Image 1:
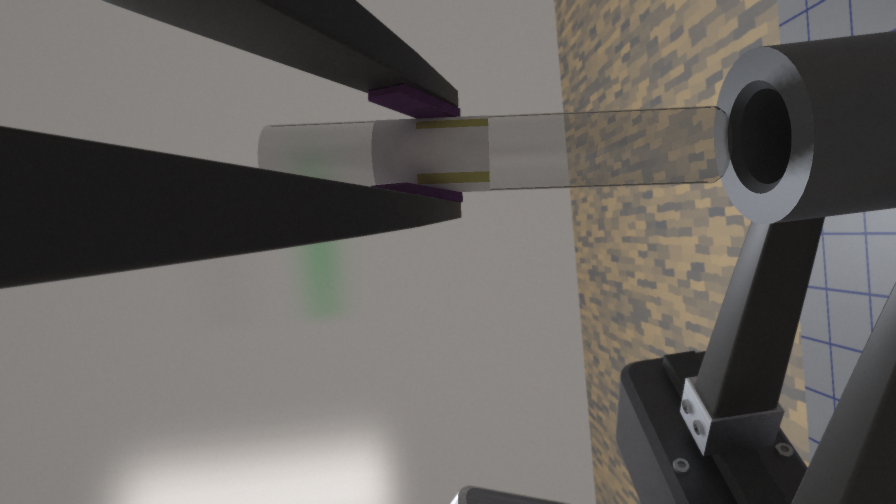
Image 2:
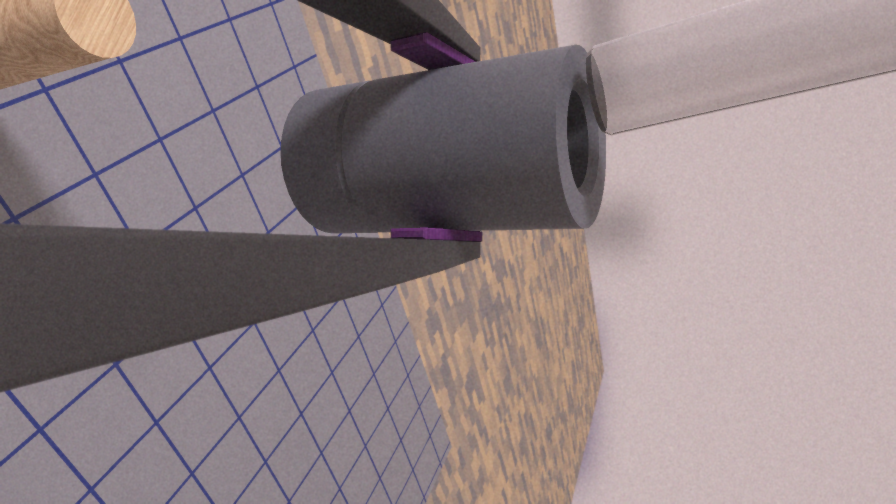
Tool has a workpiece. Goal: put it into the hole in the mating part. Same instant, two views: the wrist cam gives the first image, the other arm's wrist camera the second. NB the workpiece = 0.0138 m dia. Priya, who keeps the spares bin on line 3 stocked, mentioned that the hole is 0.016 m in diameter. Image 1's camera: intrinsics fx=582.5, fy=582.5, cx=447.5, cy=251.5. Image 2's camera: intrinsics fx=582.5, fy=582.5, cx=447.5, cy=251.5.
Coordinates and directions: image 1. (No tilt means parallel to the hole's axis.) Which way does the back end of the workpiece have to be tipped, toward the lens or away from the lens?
Toward the lens
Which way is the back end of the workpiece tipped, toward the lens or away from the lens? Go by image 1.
Away from the lens
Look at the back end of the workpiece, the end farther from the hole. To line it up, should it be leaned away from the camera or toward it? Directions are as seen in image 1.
Toward it
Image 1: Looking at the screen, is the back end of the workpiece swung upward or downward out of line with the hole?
upward
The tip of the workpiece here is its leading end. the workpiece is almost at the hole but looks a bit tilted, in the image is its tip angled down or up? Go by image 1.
its tip is angled down.
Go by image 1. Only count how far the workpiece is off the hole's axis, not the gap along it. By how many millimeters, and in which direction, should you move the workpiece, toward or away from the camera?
7.2 mm toward the camera
